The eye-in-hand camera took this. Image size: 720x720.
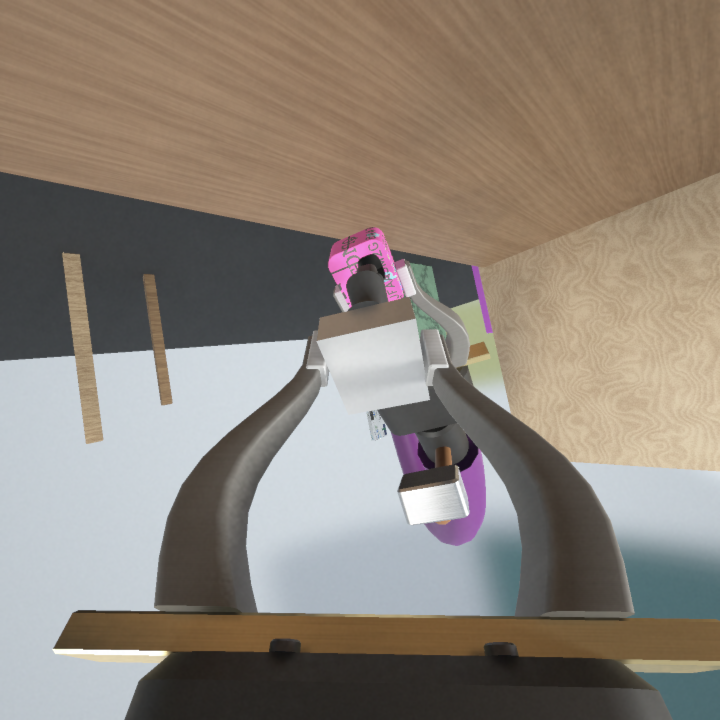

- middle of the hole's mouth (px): (371, 269)
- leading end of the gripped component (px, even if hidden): (368, 278)
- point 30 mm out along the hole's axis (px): (372, 296)
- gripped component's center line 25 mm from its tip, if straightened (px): (368, 301)
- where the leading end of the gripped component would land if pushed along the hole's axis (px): (368, 269)
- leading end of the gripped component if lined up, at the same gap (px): (371, 278)

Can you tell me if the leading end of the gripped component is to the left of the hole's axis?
yes

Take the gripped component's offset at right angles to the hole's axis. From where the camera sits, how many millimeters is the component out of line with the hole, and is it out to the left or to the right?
1.9 mm, to the left

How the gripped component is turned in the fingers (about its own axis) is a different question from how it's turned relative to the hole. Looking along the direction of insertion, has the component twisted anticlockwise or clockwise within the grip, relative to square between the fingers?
anticlockwise

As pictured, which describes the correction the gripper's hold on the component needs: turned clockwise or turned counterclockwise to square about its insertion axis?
It needs to be turned clockwise.

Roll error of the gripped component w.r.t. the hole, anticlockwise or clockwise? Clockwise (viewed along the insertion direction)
clockwise

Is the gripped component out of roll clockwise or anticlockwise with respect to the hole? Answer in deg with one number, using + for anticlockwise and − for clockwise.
-9

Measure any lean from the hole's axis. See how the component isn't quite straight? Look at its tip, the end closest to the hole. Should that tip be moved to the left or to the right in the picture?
Right

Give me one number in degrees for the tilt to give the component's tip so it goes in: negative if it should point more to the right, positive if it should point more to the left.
-2°

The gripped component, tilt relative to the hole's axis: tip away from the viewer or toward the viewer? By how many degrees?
1° away
